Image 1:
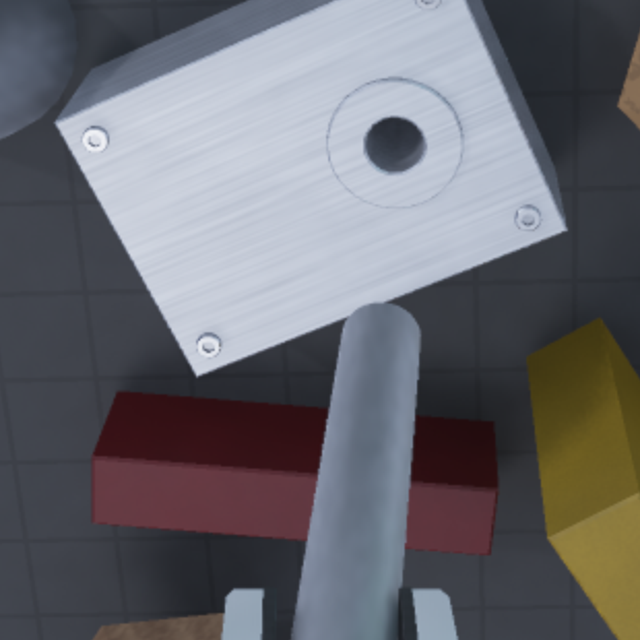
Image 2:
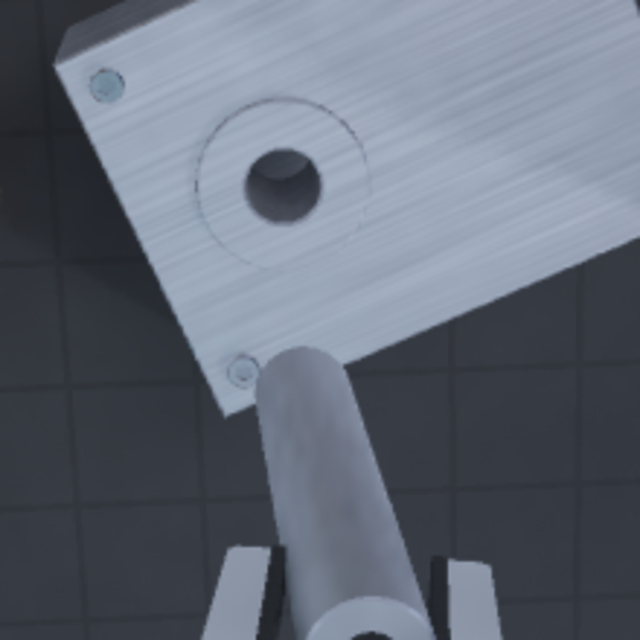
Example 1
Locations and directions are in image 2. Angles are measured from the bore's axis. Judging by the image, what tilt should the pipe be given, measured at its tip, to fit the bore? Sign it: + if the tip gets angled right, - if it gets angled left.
2°
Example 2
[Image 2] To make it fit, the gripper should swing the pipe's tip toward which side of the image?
Right
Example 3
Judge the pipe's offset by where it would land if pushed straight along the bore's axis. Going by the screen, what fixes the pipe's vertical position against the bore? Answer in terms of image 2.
Bring it higher
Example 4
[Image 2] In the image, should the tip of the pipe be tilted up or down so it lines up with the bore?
up
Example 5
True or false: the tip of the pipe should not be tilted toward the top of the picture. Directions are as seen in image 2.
False
